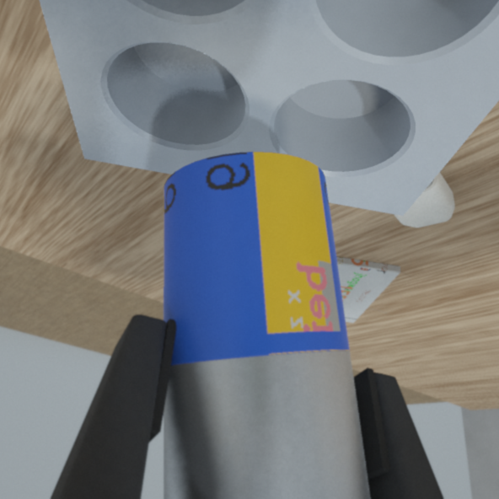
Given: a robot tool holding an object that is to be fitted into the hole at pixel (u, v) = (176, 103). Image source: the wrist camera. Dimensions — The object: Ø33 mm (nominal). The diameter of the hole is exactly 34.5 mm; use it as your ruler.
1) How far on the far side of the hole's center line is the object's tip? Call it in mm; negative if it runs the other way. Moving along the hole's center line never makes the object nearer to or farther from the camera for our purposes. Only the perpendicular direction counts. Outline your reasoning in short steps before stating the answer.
Tip at (245, 187), hole at (176, 103)
Gap along the axis ≈ 26.1 mm
Pushed straight in, it lands at (259, 97)
Its miss has a component of 26.6 px closer to the camera
Scale that way ≈ 2.89 px/mm
Offset = 26.6 / 2.89 = 9.2 mm
So: -9.2
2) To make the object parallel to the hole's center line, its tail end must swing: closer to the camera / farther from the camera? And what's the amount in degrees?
9° closer
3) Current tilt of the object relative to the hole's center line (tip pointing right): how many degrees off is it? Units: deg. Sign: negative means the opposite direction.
-13
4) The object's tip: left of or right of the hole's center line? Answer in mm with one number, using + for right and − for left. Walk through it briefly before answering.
Tip at (245, 187), hole at (176, 103)
Gap along the axis ≈ 26.1 mm
Pushed straight in, it lands at (259, 97)
Its miss has a component of 80.0 px right
Scale that way ≈ 4.16 px/mm
Offset = 80.0 / 4.16 = 19.2 mm
So: 19.2
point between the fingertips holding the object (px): (263, 359)
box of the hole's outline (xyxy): [105, 46, 244, 147]
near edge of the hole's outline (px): (182, 49)
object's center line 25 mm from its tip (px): (254, 310)
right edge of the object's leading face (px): (320, 188)
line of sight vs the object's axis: 67°
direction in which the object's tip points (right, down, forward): [-0.08, -0.93, 0.36]
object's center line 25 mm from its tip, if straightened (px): (227, 302)
